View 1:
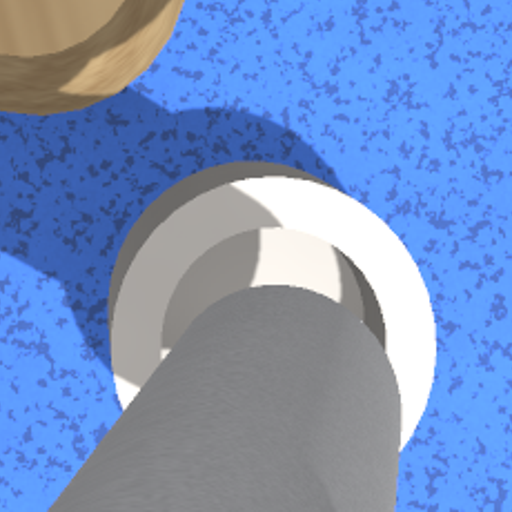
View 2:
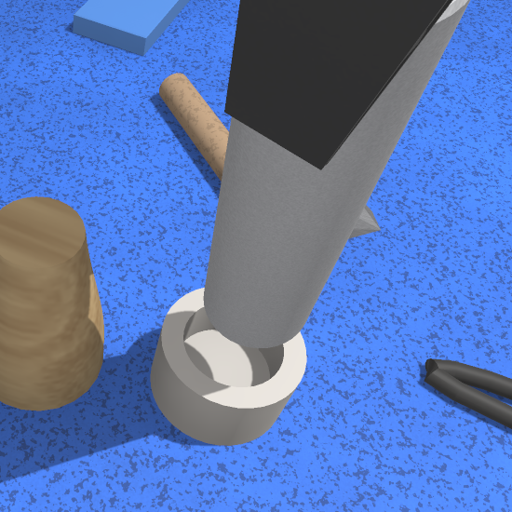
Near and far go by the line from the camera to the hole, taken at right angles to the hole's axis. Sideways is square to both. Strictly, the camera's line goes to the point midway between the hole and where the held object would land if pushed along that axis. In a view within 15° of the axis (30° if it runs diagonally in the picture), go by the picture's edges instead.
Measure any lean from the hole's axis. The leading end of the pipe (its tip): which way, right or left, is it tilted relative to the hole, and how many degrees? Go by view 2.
Right, 3°

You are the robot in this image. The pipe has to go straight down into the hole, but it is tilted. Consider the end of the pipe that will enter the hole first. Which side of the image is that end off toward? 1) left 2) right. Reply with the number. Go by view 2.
2

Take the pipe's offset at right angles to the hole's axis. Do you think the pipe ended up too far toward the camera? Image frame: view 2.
Yes

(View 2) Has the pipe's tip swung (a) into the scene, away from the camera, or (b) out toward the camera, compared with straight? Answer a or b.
a

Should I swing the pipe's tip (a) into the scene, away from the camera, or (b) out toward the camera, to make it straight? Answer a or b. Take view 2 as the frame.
b

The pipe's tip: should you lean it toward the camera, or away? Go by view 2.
toward
